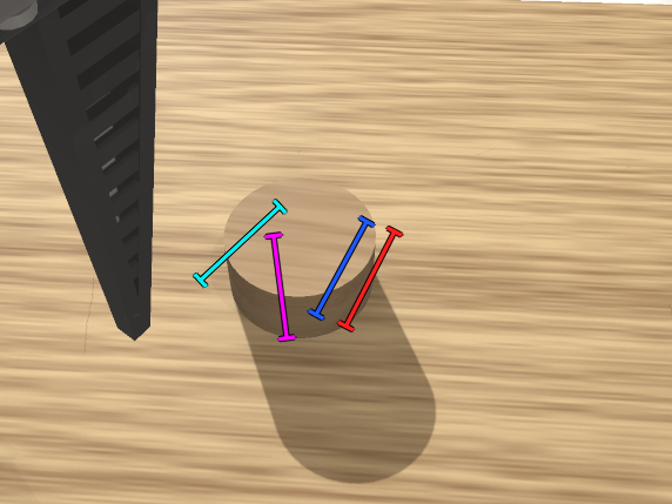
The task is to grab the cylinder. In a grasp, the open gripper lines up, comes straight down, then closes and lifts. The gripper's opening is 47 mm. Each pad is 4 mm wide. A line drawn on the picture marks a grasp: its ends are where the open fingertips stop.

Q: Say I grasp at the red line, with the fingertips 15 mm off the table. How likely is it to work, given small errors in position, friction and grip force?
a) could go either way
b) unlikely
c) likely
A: b
